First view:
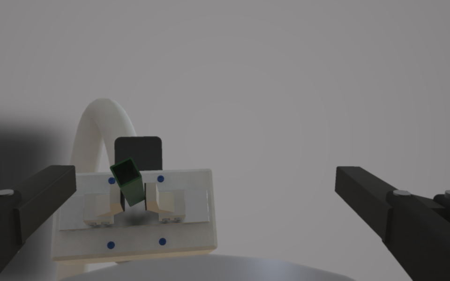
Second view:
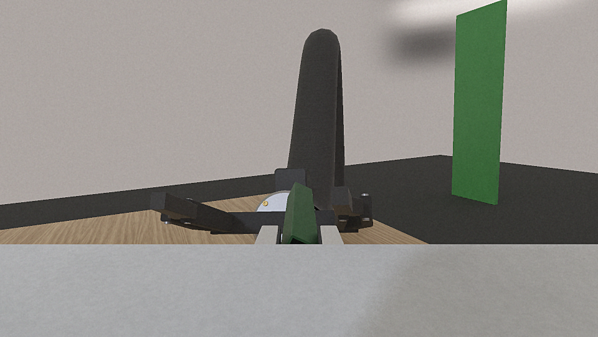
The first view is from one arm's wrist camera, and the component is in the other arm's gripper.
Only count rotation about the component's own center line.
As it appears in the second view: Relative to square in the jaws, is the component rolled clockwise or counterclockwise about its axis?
clockwise
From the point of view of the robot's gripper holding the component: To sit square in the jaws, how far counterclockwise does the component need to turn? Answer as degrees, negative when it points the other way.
25
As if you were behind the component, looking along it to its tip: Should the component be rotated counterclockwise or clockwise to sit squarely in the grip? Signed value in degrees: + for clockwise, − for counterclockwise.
-25
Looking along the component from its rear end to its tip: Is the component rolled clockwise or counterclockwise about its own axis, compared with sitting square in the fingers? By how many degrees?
clockwise, 25°
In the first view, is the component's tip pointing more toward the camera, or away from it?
toward
